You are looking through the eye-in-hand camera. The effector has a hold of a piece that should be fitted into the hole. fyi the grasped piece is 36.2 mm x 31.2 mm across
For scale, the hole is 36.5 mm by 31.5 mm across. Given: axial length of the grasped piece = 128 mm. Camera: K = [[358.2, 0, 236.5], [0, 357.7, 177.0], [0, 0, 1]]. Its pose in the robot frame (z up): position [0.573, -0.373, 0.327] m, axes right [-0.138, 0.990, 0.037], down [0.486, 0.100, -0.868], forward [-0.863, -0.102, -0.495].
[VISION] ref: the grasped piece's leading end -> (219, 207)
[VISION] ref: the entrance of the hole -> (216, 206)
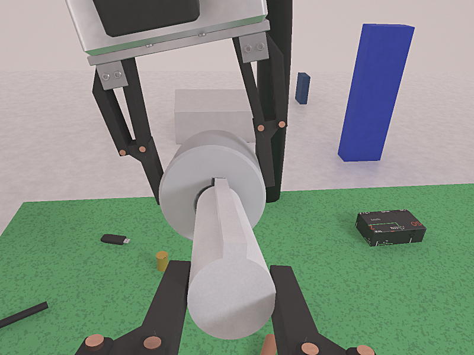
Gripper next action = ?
Tilt the piece's rear end 3° left and 8° away from the camera, pivoting on its tip. Move the piece 2.0 mm left and 1.7 mm away from the camera. Then push it straight in.

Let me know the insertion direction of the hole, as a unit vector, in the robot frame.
[-0.97, -0.14, -0.21]

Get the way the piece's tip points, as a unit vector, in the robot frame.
[-0.92, -0.20, -0.34]

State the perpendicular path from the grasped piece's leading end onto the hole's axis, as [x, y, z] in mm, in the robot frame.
[0.6, -2.0, -1.6]

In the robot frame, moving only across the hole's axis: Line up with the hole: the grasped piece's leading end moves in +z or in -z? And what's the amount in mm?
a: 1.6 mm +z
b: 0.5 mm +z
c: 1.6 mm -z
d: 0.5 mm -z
c

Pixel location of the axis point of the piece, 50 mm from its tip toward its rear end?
(222, 229)

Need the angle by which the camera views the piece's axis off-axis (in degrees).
15°

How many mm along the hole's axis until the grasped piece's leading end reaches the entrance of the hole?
6.1 mm

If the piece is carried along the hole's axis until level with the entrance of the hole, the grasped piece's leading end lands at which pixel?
(219, 204)

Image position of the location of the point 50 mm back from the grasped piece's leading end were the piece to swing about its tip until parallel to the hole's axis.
(216, 241)
